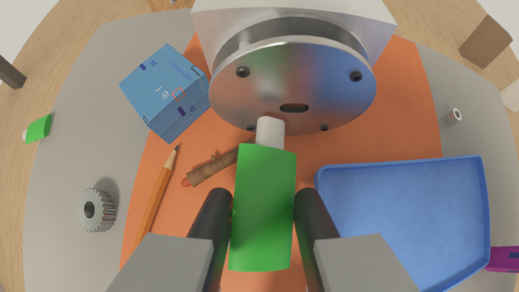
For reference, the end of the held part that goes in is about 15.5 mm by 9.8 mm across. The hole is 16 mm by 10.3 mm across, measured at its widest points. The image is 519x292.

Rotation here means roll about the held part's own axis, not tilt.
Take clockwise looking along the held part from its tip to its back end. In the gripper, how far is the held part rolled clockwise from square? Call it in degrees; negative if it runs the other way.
-25
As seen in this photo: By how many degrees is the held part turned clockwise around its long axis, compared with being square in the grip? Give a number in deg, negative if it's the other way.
25
